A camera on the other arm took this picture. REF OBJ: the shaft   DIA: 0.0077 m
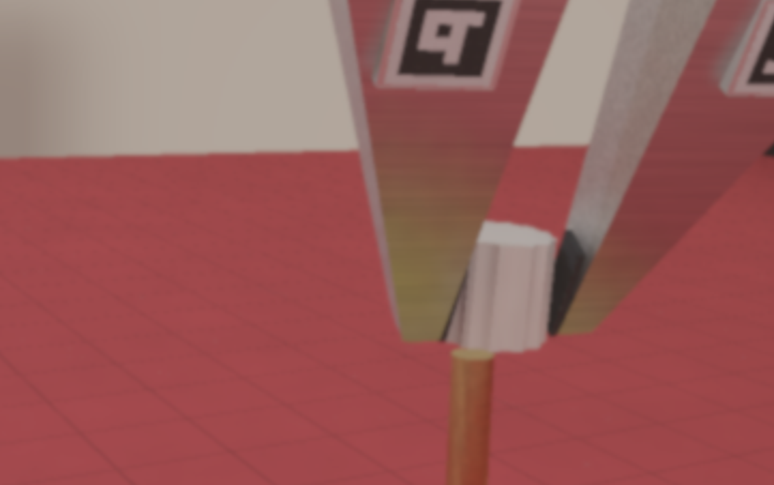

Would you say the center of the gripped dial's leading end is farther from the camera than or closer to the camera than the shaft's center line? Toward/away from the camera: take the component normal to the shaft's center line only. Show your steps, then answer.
Leading end at [487, 334], shaft at [473, 353]
Gap along the axis ≈ 5.1 mm
Pushed straight on, it lands at [486, 363]
Its miss has a component of 8.8 px closer to the camera
Scale that way ≈ 1.5 px/mm
Offset = 8.8 / 1.5 = 5.9 mm
Answer: Closer

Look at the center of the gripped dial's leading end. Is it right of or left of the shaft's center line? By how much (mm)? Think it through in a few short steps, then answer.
Leading end at [487, 334], shaft at [473, 353]
Gap along the axis ≈ 5.1 mm
Pushed straight on, it lands at [486, 363]
Its miss has a component of 13.8 px right
Scale that way ≈ 5.66 px/mm
Offset = 13.8 / 5.66 = 2.4 mm
Answer: 2.4 mm right

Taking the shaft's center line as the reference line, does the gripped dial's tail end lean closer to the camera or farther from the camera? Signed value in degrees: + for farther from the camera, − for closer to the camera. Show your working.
If it were straight, the gripped dial would be seen about 76° from end-on
It's seen about 74° from end-on
Its tail end leans 76 - 74 = 2° closer to the camera, so its leading end points farther from the camera
Answer: -2

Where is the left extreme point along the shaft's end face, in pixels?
[451, 352]

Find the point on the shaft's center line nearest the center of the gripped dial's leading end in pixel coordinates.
[474, 326]

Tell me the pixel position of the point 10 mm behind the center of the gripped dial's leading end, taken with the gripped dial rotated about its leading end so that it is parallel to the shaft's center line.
[490, 278]
